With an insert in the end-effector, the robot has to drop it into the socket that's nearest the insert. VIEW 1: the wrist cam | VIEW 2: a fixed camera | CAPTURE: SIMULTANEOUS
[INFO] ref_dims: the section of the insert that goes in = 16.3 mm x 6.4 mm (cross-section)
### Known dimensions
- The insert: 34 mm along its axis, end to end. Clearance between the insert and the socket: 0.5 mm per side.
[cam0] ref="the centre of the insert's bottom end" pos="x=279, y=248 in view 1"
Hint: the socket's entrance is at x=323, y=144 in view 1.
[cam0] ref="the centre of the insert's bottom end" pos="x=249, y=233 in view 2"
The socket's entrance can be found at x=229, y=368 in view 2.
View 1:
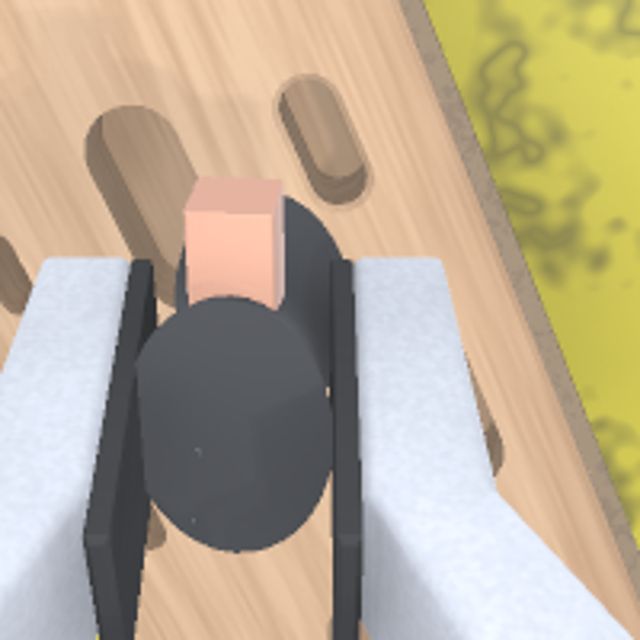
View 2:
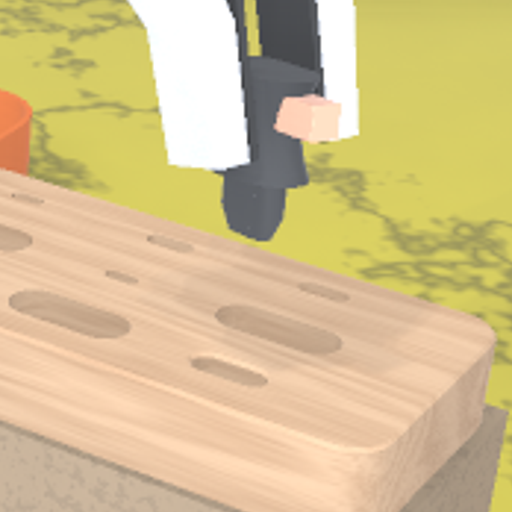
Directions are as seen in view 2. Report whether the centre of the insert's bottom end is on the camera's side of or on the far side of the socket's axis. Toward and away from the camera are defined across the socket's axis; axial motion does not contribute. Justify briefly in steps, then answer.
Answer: View 2: tip at x=249, y=233, socket at x=229, y=368
View 1: tip at x=279, y=248, socket at x=323, y=144
Let g be the gap along the axis, d the offset away from view 2's camera, and s the offset to the right in view 2
s ≈ 0.8 mm
In view 2 it looks 28.0 mm out along the axis: 0.88 g + 0.48 d = 28.0
In view 1 it looks -4.2 mm across the axis (right is positive): -0.65 d - 0.76 s = -4.2
Solving: g = 28.8 mm, d = 5.5 mm
So: Far side

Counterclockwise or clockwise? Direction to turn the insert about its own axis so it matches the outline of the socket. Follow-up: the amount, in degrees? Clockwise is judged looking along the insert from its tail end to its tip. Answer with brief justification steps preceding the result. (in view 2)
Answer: Across its tip, its midline runs from x=241, y=235 to x=258, y=232
Matched to the socket, that would run from x=245, y=236 to x=254, y=231
So it's rolled about 23° clockwise
So: 23° counterclockwise

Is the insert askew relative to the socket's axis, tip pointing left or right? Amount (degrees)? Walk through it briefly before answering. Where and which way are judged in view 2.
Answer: Tip at x=249, y=233
30 mm back along its center line: x=264, y=90
If it were straight, that would be at x=266, y=96
The difference has a component of 3.3 px left
At about 5.06 px/mm, that's 3.3 / 5.06 = 0.7 mm
Its tail end leans asin(0.7 / 30) = 1° that way, so its tip points right
So: 1° right

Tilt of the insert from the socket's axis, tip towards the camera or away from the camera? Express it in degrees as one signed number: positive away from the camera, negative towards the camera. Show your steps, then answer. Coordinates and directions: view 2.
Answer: Tip at x=249, y=233
30 mm back along its center line: x=264, y=90
If it were straight, that would be at x=266, y=96
The difference has a component of 8.1 px away from the camera
At about 1.84 px/mm, that's 8.1 / 1.84 = 4.4 mm
Its tail end leans asin(4.4 / 30) = 8° that way, so its tip points towards the camera
So: -8
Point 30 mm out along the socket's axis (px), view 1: x=320, y=220
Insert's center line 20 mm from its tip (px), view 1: x=253, y=344
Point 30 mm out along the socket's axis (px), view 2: x=245, y=239
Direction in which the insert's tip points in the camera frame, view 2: [-0.04, 0.93, 0.37]
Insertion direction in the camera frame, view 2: [-0.04, 0.87, 0.50]
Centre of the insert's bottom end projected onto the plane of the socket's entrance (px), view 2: x=234, y=356
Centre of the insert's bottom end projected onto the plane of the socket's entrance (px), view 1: x=289, y=171
